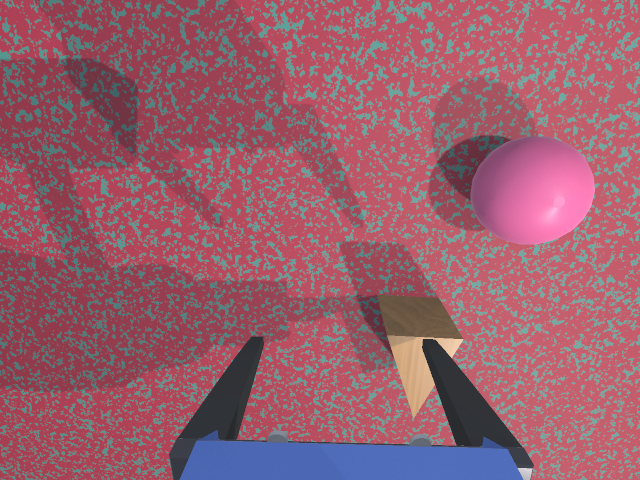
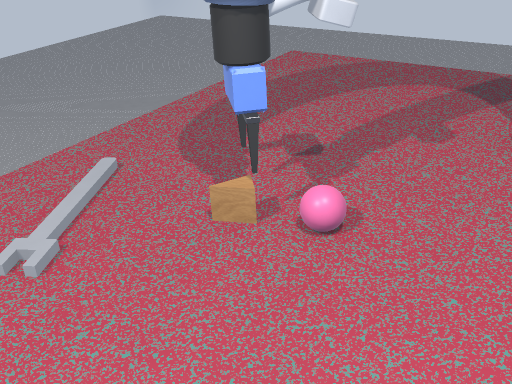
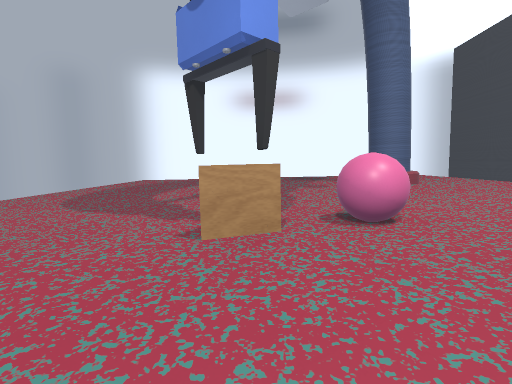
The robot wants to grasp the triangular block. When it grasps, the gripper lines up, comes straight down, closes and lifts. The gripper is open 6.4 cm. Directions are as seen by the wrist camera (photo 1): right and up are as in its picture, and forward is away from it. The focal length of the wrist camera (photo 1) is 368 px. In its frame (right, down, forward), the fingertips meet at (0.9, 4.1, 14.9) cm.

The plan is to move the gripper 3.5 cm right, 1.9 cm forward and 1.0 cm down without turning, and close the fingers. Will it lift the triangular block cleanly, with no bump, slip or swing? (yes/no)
yes

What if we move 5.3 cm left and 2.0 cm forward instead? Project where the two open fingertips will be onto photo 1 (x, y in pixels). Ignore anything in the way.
(156, 328) and (293, 330)

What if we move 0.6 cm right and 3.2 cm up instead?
(279, 262) and (438, 263)

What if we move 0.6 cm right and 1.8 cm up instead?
(278, 296) and (437, 298)

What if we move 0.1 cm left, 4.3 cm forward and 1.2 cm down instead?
(274, 340) and (397, 342)
